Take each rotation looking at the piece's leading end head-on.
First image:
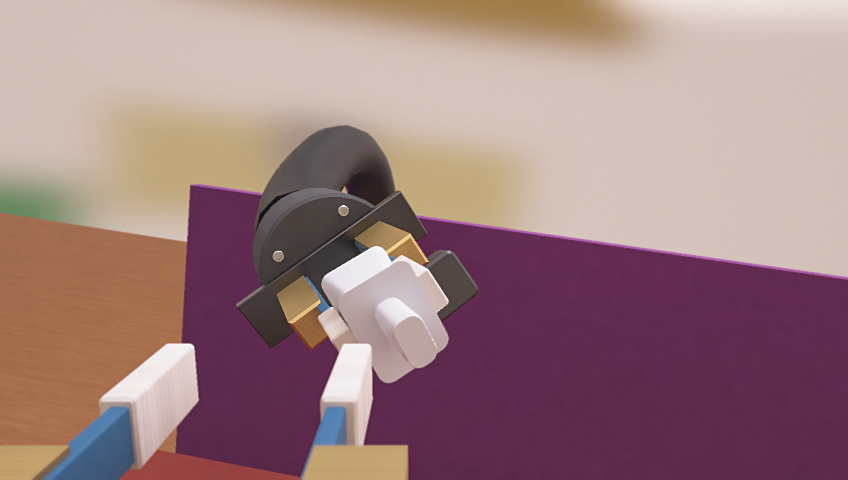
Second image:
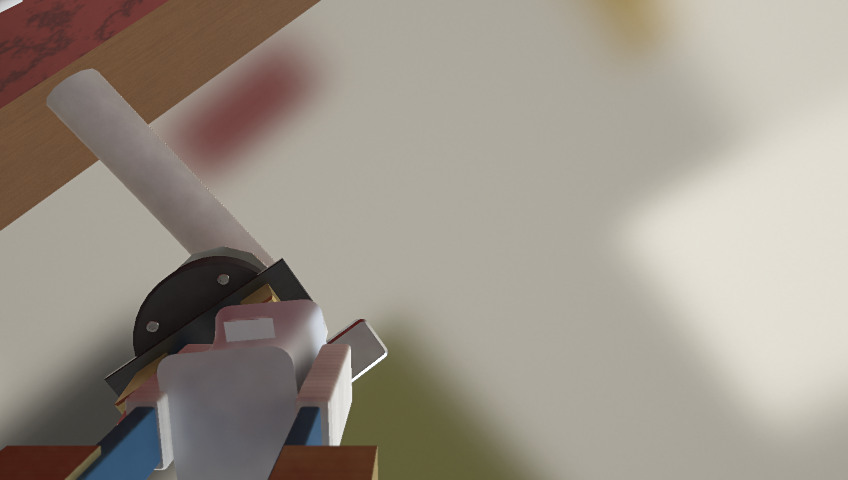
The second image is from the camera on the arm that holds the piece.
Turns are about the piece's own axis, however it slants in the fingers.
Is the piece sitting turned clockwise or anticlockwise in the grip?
Clockwise
